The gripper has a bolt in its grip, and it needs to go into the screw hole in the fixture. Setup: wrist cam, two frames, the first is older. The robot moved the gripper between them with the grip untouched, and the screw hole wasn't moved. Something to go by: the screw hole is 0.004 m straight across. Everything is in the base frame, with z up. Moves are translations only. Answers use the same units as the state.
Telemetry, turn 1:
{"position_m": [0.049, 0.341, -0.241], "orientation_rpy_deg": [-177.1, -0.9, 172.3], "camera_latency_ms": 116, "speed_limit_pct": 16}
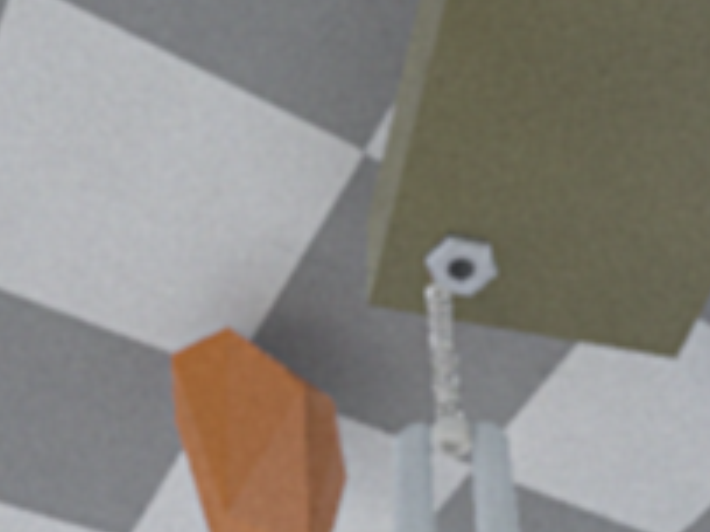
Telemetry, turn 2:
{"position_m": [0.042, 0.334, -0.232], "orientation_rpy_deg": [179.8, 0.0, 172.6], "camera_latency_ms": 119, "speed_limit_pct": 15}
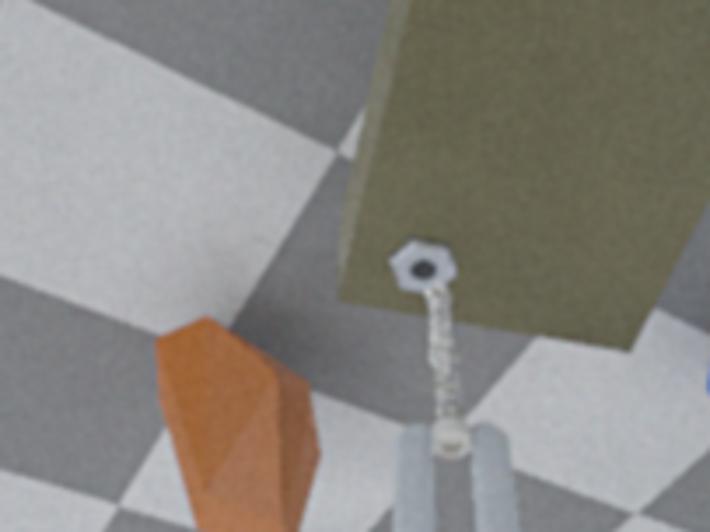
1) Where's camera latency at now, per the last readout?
119 ms
